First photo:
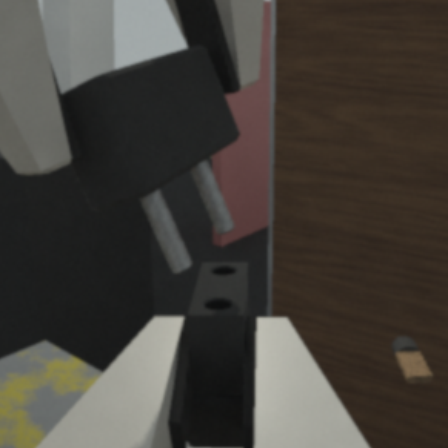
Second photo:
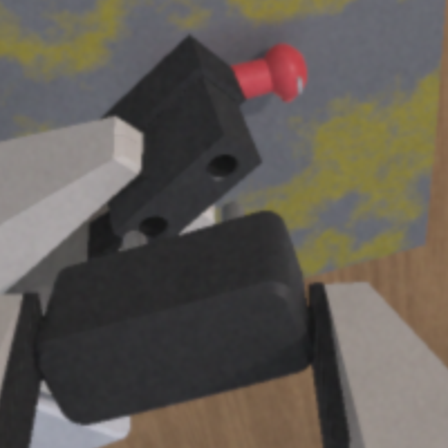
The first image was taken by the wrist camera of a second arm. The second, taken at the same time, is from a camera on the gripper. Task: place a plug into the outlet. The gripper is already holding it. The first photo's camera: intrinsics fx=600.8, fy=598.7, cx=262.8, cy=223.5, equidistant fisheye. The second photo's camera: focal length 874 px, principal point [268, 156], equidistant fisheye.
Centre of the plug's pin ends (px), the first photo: [206, 249]

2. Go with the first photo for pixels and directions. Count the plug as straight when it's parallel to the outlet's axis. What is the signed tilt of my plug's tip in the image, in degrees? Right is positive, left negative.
21°

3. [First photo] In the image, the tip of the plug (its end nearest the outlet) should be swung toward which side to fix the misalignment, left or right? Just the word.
left
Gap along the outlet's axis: 8.8 mm
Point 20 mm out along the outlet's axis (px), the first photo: [218, 197]
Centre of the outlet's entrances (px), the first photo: [220, 285]
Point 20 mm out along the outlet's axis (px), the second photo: [210, 274]
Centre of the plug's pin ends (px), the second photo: [183, 225]
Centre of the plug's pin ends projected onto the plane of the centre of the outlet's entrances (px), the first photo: [207, 287]
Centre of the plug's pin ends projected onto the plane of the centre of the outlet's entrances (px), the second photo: [174, 194]
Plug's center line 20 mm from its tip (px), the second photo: [178, 284]
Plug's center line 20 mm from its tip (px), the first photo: [169, 163]
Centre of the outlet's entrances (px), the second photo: [187, 198]

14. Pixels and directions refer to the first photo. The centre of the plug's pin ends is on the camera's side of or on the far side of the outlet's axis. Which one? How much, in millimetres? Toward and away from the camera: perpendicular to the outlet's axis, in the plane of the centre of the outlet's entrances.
0.4 mm to the camera's side

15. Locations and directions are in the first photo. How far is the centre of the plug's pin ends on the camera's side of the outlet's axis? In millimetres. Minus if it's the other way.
0.4

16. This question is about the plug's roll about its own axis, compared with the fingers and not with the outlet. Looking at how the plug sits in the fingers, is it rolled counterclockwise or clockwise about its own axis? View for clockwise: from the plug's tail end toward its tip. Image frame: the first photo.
Counterclockwise
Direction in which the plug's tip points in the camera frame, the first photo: [0.36, 0.90, 0.25]

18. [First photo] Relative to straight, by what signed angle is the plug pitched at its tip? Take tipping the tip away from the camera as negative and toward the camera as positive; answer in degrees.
+3°

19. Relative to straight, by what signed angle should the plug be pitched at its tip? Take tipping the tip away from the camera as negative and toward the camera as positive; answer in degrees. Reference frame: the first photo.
-3°

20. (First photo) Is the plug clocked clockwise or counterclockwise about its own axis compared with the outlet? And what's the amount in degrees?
26 degrees clockwise

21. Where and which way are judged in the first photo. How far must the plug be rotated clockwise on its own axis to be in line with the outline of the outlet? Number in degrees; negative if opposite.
-26

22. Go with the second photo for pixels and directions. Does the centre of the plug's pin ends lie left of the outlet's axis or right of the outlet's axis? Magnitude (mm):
2.1 mm left

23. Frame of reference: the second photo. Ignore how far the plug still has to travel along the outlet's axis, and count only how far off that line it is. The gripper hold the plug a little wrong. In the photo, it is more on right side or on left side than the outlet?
Left side
